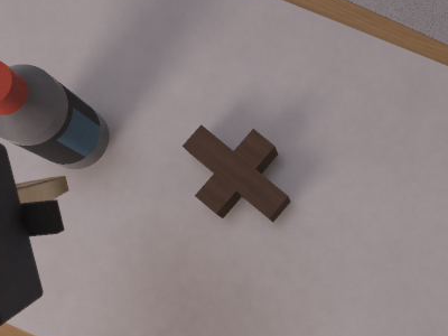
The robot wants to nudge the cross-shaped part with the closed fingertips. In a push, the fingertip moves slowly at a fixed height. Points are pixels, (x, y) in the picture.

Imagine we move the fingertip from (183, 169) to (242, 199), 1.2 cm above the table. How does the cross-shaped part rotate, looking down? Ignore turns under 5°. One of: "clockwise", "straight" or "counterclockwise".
counterclockwise
